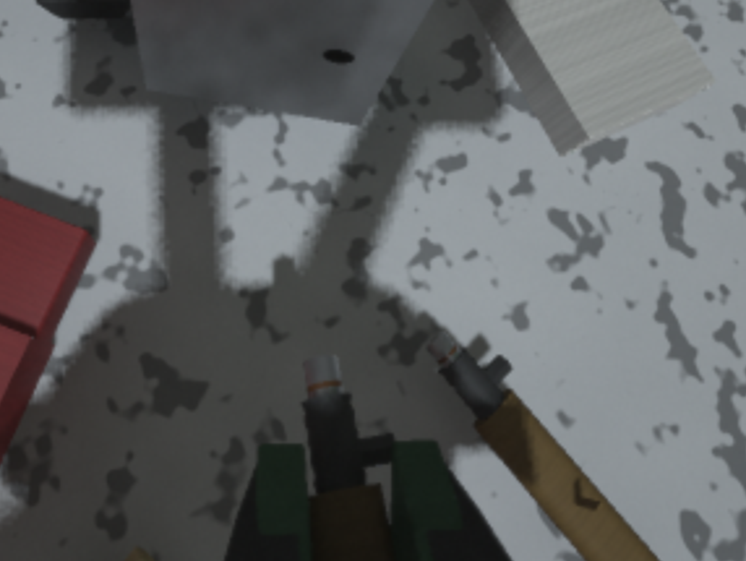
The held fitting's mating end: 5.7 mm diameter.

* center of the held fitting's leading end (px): (319, 359)
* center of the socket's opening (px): (338, 56)
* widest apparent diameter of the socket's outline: 32 px
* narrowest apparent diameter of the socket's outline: 14 px
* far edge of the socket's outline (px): (337, 63)
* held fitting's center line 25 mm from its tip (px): (351, 545)
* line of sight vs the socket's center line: 64.7°
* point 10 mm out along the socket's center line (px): (332, 102)
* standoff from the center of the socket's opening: 56.0 mm
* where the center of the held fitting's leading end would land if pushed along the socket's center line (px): (355, 50)
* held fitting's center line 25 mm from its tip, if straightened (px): (298, 543)
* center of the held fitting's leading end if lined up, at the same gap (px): (300, 358)
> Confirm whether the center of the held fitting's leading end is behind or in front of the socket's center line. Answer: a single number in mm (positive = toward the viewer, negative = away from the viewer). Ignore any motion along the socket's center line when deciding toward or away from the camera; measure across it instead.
+3.7
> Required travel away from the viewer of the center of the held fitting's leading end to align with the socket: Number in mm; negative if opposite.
+3.7
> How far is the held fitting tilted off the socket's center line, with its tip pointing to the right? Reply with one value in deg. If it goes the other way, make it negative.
-17.1
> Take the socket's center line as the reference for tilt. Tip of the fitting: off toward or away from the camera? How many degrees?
Away, 8.9°
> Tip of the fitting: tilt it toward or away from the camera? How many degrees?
Toward, 8.9°
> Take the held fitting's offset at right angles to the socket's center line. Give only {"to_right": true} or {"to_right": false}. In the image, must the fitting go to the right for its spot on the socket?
{"to_right": false}
